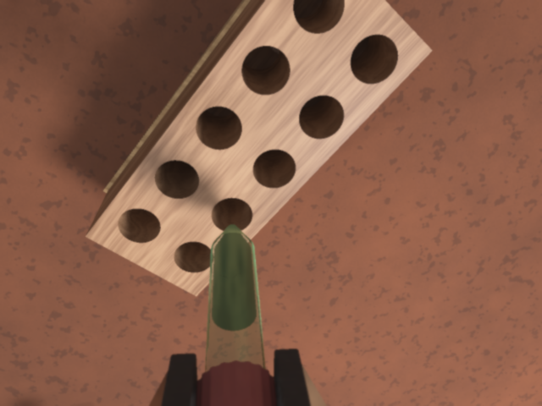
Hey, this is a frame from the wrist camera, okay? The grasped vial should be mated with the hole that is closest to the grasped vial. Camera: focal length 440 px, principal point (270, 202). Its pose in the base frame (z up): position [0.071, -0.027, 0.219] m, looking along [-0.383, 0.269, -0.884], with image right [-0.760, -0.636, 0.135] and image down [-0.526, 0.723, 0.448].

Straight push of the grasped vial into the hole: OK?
Yes. It's lined up and straight, so push it straight in.
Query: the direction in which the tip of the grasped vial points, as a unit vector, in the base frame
[0.00, -0.08, -1.00]
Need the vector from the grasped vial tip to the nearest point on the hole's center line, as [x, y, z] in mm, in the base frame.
[0.0, 0.0, 0.0]
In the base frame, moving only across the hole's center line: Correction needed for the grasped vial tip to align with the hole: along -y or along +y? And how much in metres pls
0.0000 m
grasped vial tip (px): (232, 228)
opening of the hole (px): (232, 215)
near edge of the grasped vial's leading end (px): (232, 224)
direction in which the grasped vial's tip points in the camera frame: [-0.09, -0.51, 0.86]
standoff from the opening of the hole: 0.0104 m
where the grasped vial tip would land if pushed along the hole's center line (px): (232, 215)
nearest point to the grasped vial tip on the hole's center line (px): (232, 228)
